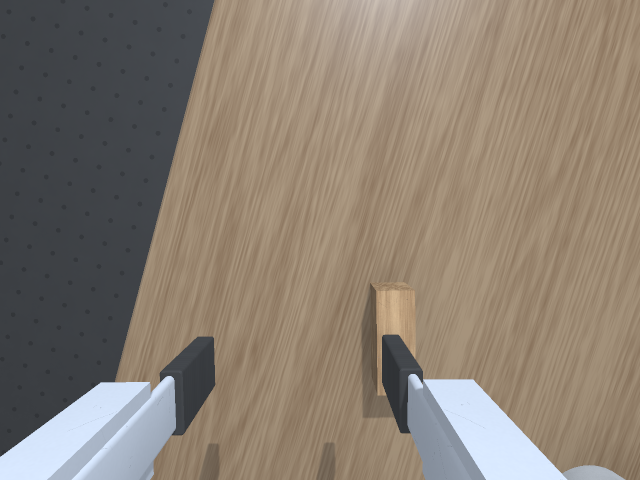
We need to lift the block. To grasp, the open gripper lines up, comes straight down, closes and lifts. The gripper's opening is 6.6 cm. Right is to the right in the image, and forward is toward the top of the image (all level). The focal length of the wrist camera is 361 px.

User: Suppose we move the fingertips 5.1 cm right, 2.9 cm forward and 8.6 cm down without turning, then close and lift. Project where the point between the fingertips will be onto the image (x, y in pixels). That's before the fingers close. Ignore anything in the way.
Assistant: (389, 261)

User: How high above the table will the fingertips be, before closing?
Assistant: 1.2 cm

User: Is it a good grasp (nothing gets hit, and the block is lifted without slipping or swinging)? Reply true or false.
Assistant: false

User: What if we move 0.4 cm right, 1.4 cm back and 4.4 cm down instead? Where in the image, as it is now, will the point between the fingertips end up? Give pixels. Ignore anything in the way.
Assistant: (311, 354)

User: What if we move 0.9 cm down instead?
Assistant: (299, 352)

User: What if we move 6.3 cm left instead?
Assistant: (138, 359)

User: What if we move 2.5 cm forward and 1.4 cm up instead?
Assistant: (295, 307)
